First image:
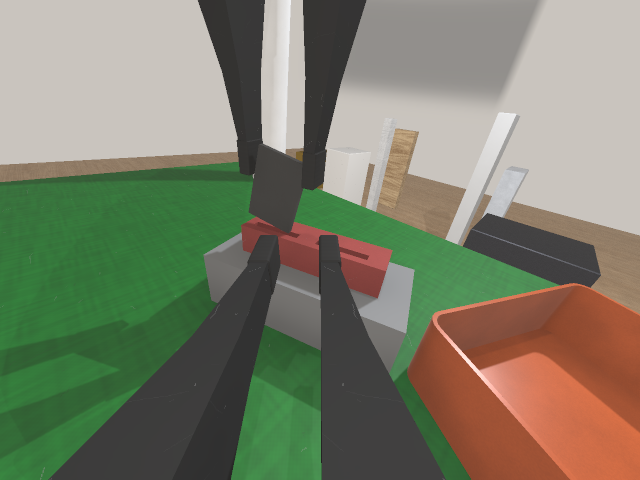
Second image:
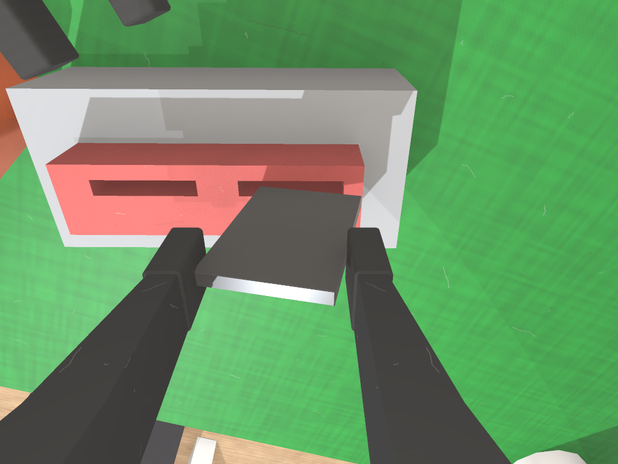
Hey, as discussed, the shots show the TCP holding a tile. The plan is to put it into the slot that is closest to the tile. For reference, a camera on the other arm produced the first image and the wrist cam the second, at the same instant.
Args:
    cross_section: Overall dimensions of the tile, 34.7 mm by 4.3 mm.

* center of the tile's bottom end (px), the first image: (269, 222)
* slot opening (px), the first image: (276, 229)
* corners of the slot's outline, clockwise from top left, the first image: (253, 224), (258, 221), (300, 234), (296, 238)
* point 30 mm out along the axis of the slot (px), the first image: (276, 189)
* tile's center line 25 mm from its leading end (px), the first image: (276, 191)
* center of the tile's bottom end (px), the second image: (309, 196)
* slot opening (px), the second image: (291, 188)
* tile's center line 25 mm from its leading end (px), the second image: (290, 233)
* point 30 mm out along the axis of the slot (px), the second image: (286, 234)
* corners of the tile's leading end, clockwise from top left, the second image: (260, 186), (361, 195), (360, 207), (261, 197)
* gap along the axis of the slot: 4 mm
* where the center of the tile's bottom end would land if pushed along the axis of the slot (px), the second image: (309, 191)
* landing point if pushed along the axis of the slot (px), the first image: (269, 226)
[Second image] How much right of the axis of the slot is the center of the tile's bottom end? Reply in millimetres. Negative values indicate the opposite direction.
7
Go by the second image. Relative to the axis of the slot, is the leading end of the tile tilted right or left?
right
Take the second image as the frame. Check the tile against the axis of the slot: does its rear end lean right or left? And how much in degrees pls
13 deg left
